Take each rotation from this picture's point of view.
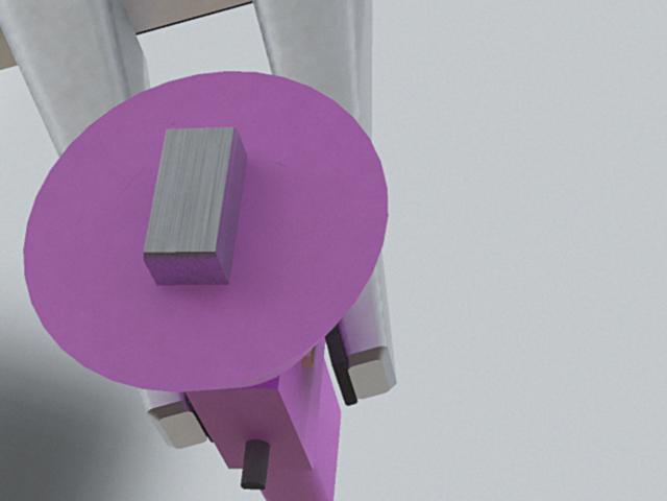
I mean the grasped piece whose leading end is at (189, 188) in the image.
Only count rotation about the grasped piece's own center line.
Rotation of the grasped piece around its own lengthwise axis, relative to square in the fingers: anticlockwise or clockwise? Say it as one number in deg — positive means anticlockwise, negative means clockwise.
-17
